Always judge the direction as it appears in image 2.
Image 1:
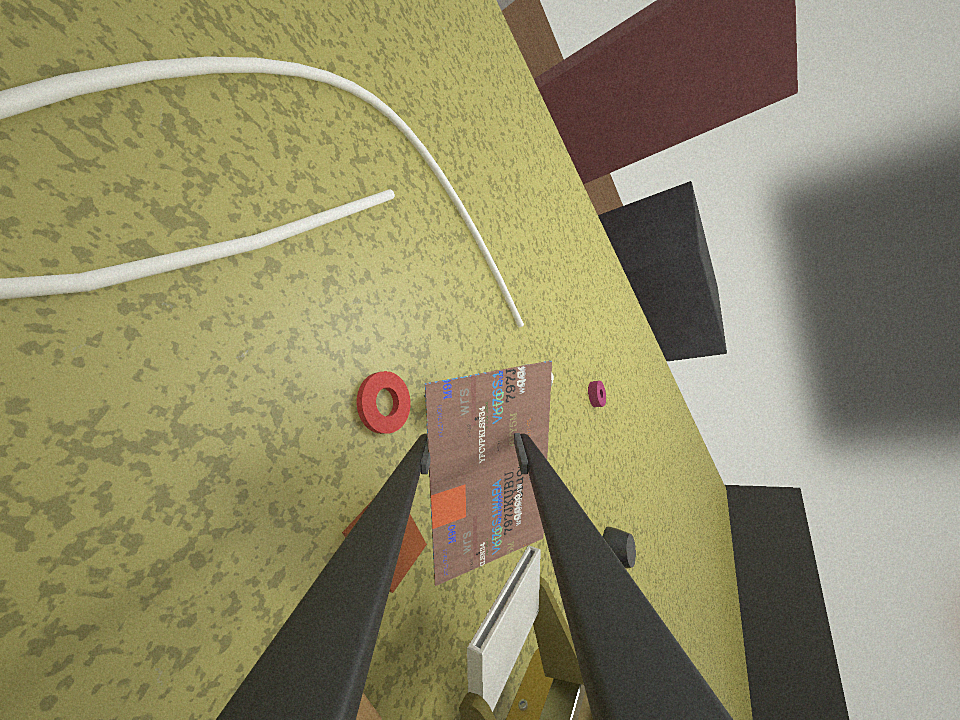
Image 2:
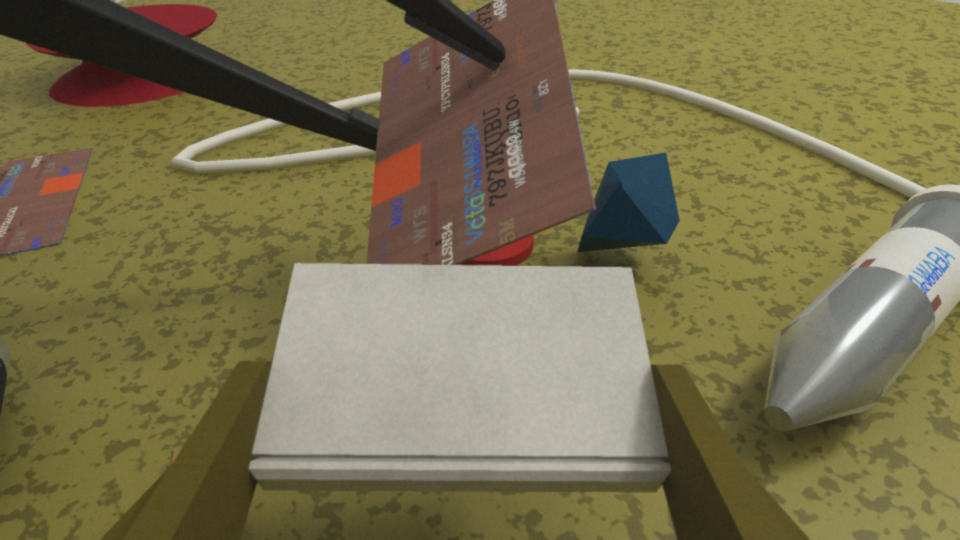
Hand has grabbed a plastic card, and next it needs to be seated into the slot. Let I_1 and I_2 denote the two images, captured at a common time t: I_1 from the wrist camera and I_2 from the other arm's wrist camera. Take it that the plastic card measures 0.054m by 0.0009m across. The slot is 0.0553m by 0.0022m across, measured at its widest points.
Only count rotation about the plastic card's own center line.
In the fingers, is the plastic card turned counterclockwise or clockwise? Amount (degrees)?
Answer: 28° clockwise
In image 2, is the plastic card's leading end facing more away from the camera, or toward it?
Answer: Toward
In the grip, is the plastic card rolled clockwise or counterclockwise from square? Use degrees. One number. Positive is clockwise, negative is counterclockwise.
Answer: 28
